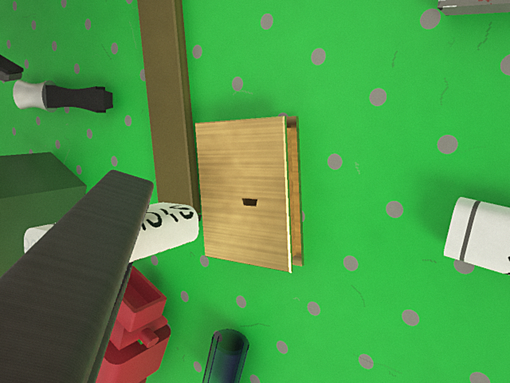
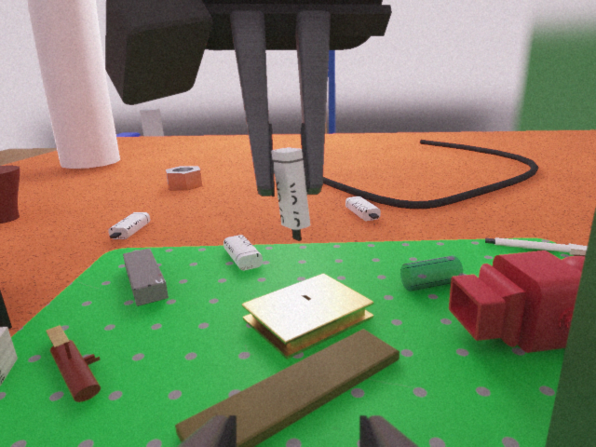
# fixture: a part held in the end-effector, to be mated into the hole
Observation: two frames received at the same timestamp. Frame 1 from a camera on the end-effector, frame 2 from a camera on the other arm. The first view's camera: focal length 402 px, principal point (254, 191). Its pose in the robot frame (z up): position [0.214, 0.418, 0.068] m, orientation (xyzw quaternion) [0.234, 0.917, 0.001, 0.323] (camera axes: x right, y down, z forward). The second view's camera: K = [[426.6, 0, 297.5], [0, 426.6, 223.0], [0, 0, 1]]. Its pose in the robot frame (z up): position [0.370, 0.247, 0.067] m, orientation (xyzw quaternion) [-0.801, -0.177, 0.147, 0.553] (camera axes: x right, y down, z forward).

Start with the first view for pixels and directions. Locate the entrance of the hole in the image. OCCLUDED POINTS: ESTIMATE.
(249, 202)
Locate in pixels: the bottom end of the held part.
(194, 216)
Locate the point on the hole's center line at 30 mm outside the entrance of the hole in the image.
(180, 222)
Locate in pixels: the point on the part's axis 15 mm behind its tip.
(151, 228)
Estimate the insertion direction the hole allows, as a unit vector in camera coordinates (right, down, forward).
[0.59, -0.15, 0.79]
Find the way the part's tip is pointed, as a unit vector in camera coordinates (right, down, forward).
[0.52, -0.12, 0.84]
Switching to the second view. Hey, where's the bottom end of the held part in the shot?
(297, 239)
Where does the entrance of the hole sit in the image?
(306, 297)
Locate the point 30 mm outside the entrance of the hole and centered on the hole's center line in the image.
(304, 237)
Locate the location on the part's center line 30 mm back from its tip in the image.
(289, 173)
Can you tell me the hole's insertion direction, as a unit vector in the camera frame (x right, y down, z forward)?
[0.04, 0.94, 0.34]
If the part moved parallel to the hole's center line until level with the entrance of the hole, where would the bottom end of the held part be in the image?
(300, 295)
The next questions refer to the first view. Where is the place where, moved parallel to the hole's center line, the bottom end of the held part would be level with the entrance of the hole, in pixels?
(257, 198)
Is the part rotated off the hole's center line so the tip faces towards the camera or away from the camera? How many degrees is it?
away, 5 degrees
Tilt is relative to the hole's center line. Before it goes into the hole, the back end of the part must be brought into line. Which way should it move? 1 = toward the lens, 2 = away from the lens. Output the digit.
2
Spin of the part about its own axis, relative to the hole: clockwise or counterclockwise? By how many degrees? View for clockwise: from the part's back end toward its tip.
clockwise, 2 degrees
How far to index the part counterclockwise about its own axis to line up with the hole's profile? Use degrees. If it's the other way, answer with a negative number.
2
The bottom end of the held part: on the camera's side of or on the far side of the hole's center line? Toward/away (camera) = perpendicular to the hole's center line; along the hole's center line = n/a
camera's side
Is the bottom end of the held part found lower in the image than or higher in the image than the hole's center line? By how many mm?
higher, 0.4 mm
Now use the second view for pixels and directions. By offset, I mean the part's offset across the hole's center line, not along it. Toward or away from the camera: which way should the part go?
Toward the camera
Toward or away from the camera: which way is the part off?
Away from the camera
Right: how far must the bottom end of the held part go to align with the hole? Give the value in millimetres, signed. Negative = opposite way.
3.1
